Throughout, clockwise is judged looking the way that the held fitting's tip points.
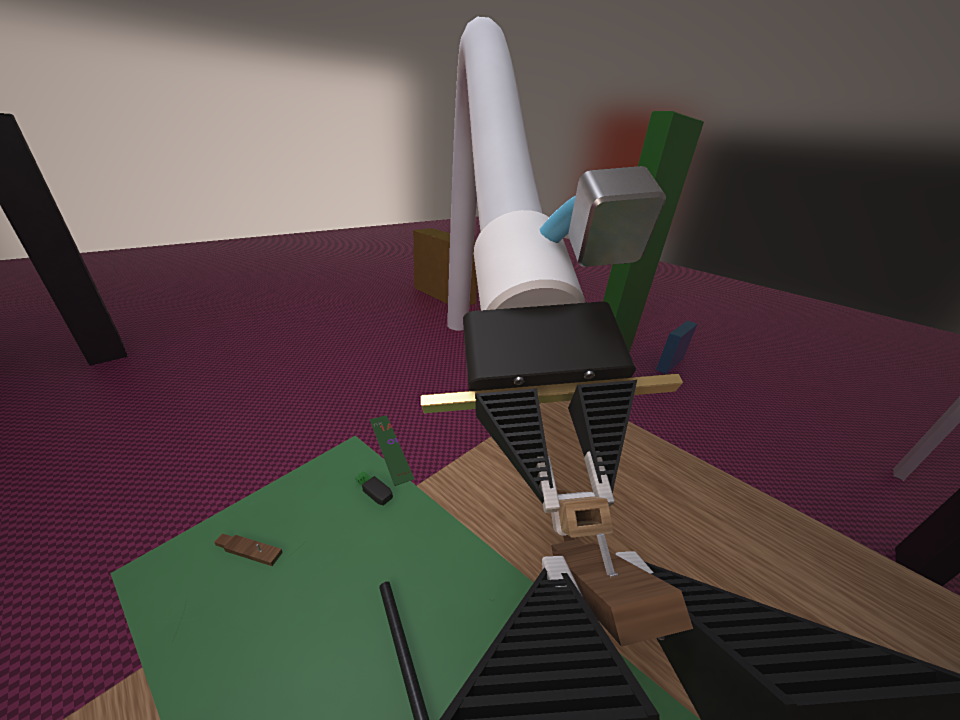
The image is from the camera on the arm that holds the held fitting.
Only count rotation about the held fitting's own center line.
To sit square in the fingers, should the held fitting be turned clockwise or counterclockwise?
clockwise
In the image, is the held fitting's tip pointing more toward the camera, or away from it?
away
